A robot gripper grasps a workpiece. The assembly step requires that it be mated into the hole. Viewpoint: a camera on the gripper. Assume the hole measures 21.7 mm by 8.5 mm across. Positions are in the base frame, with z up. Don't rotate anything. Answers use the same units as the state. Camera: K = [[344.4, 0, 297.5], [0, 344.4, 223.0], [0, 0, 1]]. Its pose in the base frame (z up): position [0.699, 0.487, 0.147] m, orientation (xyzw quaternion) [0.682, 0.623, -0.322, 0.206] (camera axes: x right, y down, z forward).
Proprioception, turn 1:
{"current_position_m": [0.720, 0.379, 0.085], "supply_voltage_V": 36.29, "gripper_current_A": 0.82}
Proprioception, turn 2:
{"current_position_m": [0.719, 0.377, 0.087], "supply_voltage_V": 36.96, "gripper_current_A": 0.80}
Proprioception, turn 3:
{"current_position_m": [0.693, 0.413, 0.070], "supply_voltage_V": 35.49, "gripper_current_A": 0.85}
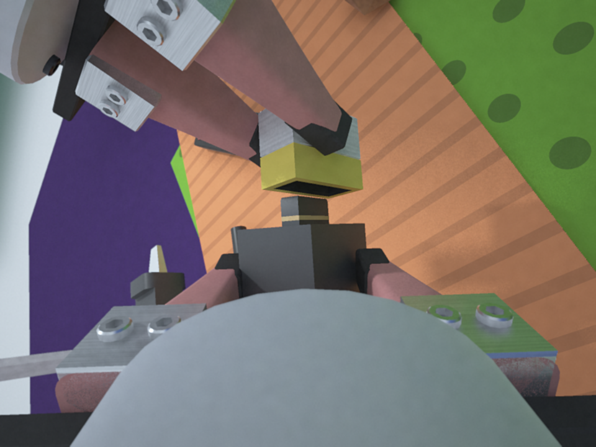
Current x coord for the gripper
0.693 m

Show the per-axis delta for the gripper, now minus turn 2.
[-0.026, 0.036, -0.017]
